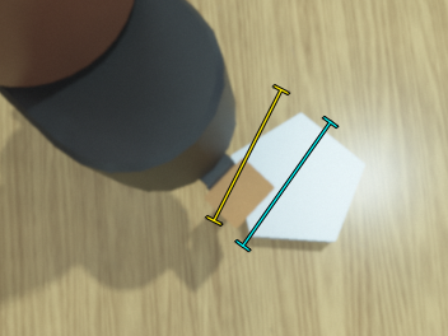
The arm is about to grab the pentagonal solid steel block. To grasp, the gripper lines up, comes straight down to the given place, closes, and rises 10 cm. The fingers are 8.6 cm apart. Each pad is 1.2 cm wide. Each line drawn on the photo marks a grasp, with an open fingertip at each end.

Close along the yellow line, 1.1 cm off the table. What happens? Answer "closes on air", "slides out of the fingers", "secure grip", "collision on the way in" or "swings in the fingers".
slides out of the fingers
